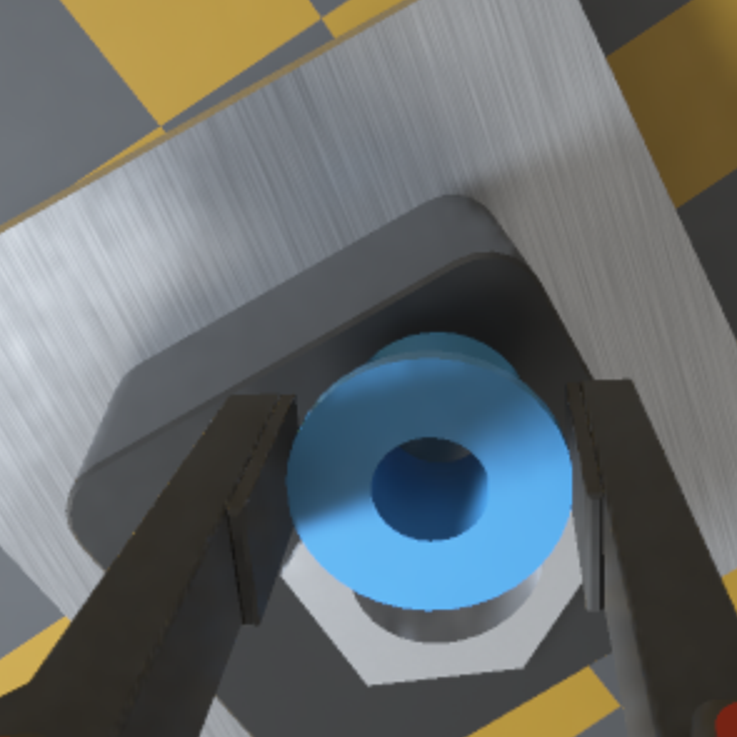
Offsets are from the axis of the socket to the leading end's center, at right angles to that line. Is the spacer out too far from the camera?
No
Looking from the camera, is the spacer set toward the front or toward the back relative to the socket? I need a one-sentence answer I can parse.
It is set toward the front.
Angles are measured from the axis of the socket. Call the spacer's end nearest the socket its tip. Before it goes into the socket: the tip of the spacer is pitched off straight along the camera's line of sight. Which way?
Away from the lens
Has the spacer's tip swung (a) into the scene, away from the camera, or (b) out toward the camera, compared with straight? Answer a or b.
a
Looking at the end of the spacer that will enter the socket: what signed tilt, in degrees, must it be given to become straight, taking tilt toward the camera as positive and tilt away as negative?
2°
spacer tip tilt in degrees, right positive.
10
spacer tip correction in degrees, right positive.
-10
